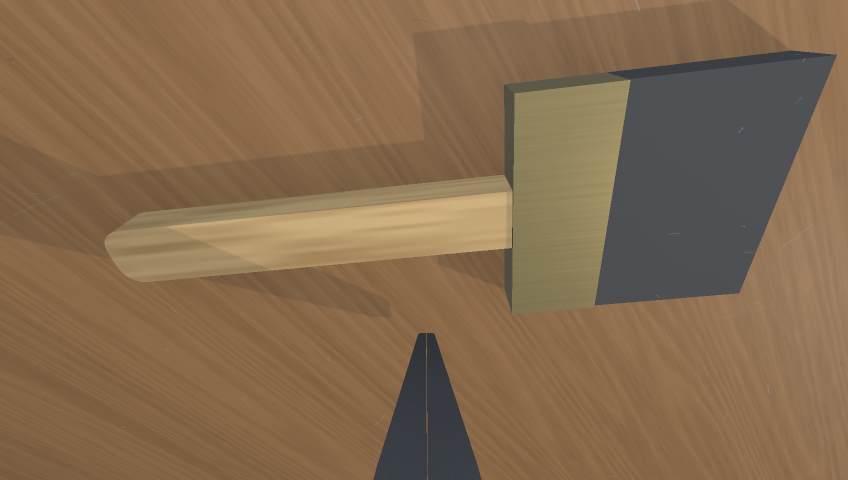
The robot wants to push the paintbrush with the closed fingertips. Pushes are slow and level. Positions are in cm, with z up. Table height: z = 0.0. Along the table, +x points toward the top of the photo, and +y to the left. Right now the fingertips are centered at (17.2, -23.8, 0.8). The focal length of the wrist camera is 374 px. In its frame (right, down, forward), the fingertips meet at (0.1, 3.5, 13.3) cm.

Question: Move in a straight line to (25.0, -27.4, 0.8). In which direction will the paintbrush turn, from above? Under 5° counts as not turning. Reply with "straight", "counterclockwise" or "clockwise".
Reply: clockwise
